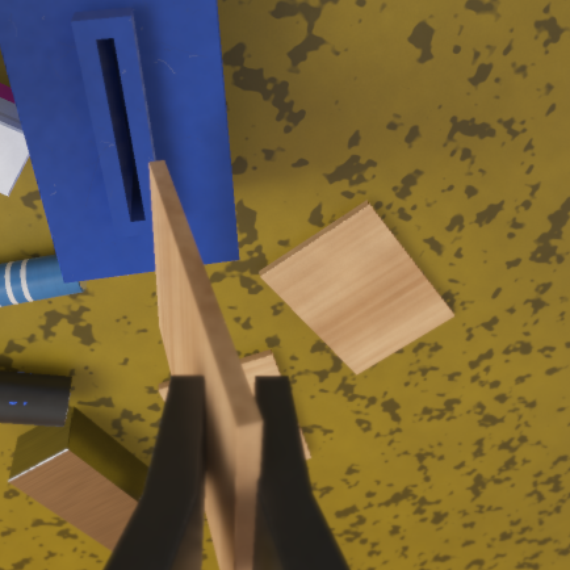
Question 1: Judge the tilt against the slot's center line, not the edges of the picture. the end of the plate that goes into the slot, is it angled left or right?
left

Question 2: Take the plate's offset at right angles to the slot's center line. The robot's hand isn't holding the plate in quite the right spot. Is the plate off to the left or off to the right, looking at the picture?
It's off to the right.

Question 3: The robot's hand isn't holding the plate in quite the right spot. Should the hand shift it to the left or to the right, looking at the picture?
It should shift it to the left.

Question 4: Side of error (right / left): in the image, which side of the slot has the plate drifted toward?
Right

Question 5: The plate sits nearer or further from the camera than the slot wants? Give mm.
Further, 22.3 mm.

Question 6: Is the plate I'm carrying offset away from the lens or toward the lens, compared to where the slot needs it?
It's offset away from the lens.

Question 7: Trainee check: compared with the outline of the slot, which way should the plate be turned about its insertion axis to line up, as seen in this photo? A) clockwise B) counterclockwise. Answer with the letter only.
B

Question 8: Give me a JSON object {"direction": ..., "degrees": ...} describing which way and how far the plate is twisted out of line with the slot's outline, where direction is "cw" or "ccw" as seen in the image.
{"direction": "cw", "degrees": 5}
